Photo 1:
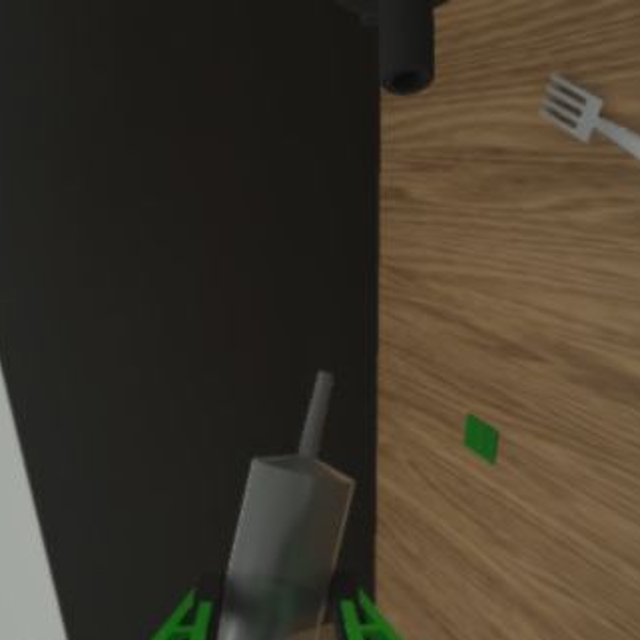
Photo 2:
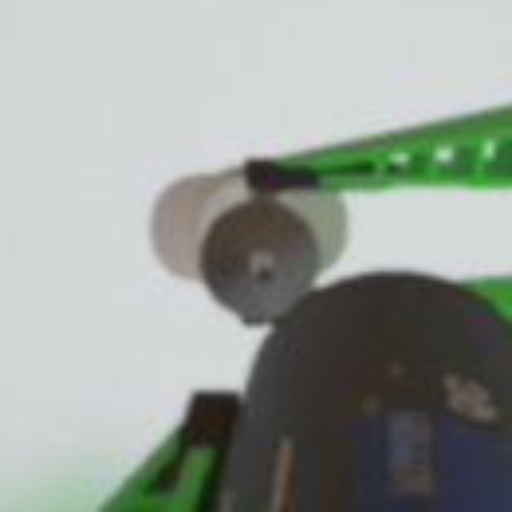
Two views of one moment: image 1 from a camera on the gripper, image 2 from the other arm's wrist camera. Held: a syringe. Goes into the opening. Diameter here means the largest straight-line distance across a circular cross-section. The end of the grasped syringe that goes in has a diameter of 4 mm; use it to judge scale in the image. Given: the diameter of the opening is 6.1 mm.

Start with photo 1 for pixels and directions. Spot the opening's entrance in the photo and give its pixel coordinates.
(407, 81)

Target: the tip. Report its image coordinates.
(326, 372)

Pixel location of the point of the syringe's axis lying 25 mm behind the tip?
(300, 482)

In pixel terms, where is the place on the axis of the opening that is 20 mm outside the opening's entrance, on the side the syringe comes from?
(408, 185)

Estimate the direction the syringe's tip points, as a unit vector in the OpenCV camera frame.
[0.22, -0.97, -0.10]

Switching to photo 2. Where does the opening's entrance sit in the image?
(393, 326)

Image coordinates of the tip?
(265, 275)

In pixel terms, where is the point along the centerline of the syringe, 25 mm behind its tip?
(259, 257)

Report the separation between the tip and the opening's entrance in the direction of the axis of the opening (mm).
51.9

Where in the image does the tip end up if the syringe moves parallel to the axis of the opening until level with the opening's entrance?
(230, 409)

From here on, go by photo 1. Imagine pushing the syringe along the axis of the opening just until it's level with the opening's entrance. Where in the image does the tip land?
(323, 140)

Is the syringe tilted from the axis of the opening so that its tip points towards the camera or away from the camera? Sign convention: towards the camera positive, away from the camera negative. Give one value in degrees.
+5

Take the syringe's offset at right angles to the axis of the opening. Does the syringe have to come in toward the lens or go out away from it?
in

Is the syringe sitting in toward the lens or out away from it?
out

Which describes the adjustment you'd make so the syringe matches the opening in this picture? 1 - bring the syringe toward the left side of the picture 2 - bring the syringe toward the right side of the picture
2

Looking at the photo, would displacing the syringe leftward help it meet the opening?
No

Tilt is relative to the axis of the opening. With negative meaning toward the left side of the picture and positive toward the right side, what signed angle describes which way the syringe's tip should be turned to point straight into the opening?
-14°

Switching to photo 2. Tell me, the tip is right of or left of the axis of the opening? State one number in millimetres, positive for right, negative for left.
-20.5
